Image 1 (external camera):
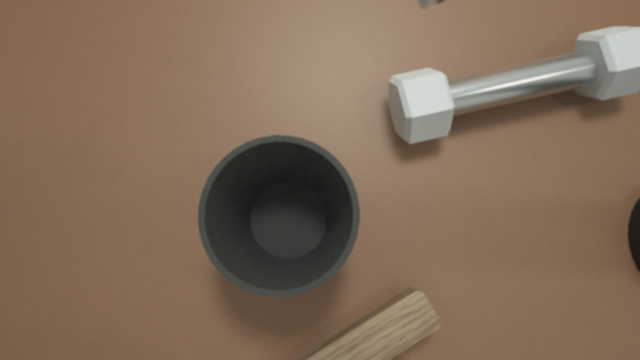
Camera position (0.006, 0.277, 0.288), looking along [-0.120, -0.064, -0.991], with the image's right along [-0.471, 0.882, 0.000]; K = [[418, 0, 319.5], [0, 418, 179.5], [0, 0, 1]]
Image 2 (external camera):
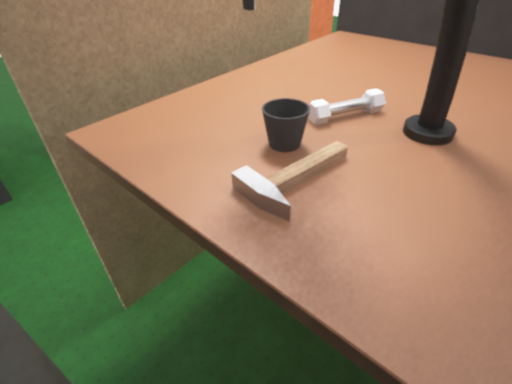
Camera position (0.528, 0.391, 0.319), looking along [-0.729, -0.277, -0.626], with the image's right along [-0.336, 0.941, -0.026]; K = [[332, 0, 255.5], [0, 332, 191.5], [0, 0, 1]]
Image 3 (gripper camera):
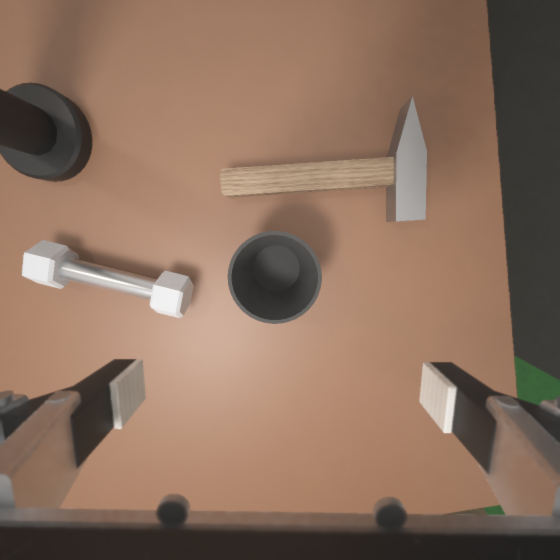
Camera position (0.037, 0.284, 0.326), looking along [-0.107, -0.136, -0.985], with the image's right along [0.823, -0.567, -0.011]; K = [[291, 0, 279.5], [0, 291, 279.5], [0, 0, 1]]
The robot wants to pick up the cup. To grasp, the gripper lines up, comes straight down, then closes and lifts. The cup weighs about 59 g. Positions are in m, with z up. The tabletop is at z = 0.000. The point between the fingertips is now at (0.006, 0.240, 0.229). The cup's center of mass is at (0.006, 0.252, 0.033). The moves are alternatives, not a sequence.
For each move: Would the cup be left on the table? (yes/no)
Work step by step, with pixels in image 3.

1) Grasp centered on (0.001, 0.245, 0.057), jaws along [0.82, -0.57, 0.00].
Open fingertips: (222, 284) and (327, 285)
Their height above the table: 0.057 m
Way in: clear.
The fingers overlap it by 0.014 m from their tips.
Width at the pads: 0.082 m
Once gripped, the pads press on it head-on.
Weight: about 59 g
Center of mass: (275, 272), 0.009 m horizontally from the middle of where it's gripped
The pads can hold that.
Answer: no

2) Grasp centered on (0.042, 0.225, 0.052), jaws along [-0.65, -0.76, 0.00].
Open fingertips: (316, 326) and (330, 224)
Their height above the table: 0.052 m
Way in: clear.
The fingers overlap it by 0.019 m from their tips.
They meet a corner or a slope.
That's too steep for friction to hold.
Answer: yes

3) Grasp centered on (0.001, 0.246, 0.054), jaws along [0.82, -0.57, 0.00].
Open fingertips: (222, 283) and (326, 284)
Their height above the table: 0.054 m
Way in: clear.
The fingers overlap it by 0.017 m from their tips.
Width at the pads: 0.082 m
Once gripped, the pads press on it about 10° from head-on.
Weight: about 59 g
Center of mass: (275, 272), 0.008 m horizontally from the middle of where it's gripped
The pads can hold that.
Answer: no

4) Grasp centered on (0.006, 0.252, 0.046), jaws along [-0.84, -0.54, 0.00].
Open fingertips: (256, 319) and (295, 226)
Their height above the table: 0.046 m
Way in: clear.
The fingers overlap it by 0.025 m from their tips.
Width at the pads: 0.079 m
Once gripped, the pads press on it about 10° from head-on.
Weight: about 59 g
Center of mass: (275, 272), 0.000 m horizontally from the middle of where it's gripped
The pads can hold that.
Answer: no

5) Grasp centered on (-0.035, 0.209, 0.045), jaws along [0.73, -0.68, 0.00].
Open fingertips: (218, 324) and (314, 338)
Their height above the table: 0.045 m
Way in: clear.
Between the pads: nothing. They close 0.010 m to the side of it.
Answer: yes

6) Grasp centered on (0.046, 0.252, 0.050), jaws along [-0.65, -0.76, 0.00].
Open fingertips: (303, 302) and (316, 197)
Their height above the table: 0.050 m
Way in: a finger hits the cup at (307, 310).
Answer: yes
